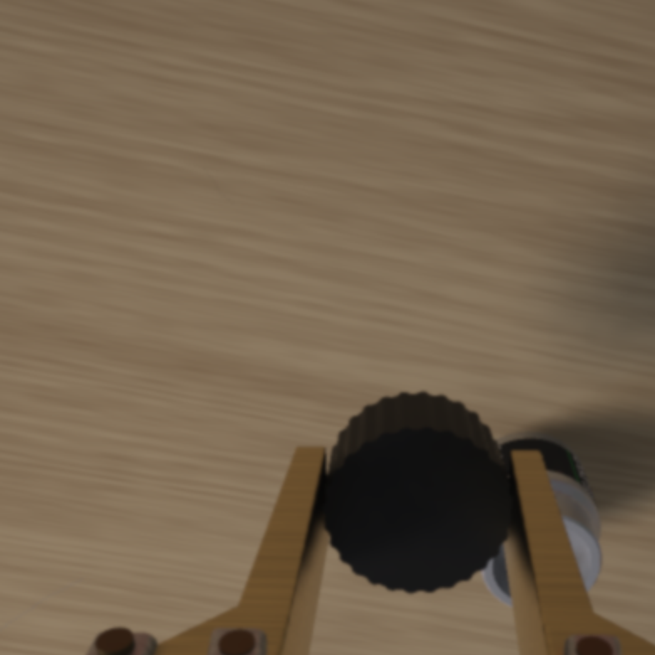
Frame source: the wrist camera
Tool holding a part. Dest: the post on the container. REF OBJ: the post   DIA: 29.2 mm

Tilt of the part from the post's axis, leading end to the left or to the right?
Left

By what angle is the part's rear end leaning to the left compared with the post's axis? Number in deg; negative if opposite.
-2.8

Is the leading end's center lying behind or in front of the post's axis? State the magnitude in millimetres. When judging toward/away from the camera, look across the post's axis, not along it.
41.2 mm in front

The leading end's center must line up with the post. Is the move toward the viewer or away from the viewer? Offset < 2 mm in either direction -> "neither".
Away

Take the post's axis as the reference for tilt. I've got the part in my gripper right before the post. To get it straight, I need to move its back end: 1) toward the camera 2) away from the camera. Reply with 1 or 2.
2

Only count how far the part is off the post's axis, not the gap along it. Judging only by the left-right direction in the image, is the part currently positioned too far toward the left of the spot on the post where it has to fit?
Yes

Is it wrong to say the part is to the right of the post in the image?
Yes

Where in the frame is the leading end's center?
[415, 472]

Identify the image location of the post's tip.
[541, 565]

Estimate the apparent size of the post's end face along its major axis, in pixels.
117

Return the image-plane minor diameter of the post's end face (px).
94

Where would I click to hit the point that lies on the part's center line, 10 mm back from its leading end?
[417, 496]

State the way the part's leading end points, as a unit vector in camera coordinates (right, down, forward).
[-0.04, -0.43, 0.90]

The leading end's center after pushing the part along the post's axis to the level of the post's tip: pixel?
[416, 426]

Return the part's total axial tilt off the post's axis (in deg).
3.6
